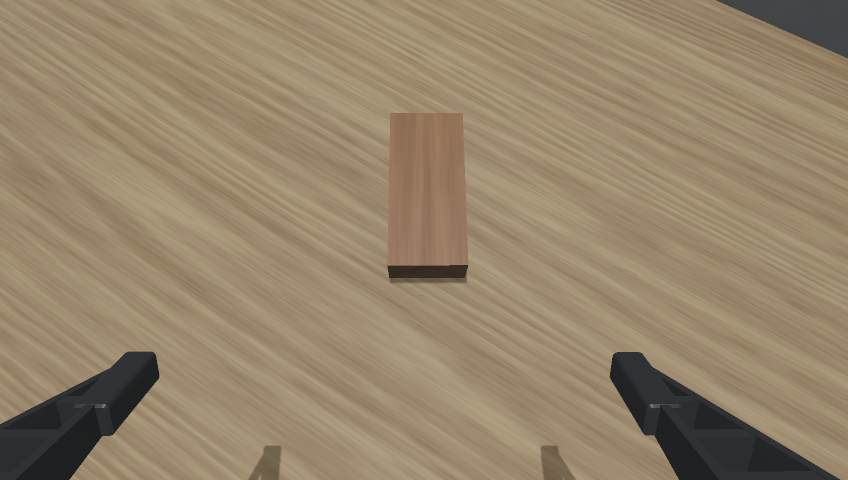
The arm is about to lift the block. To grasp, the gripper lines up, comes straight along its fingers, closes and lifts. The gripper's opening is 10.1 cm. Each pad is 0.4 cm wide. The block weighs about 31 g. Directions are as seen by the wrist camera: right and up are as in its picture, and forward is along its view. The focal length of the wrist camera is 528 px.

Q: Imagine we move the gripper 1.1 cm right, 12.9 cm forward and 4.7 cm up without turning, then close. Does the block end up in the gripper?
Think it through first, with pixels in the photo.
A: Open fingertips: [320, 199] and [535, 200]
Their height above the table: 1.3 cm
Way in: clear.
The fingers overlap it by 1.0 cm from their tips.
Width at the pads: 3.4 cm
Once gripped, the pads press on it head-on.
Weight: about 31 g
Center of mass: [426, 193]
The pads can hold that.
Answer: Yes

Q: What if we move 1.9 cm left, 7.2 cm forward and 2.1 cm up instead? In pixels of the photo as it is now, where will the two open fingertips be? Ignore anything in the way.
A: [205, 257] and [486, 258]

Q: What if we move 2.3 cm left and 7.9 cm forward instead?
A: [203, 314] and [475, 315]

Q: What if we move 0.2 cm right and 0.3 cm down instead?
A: [169, 376] and [620, 377]

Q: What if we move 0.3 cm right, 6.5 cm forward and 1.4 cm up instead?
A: [261, 278] and [552, 279]
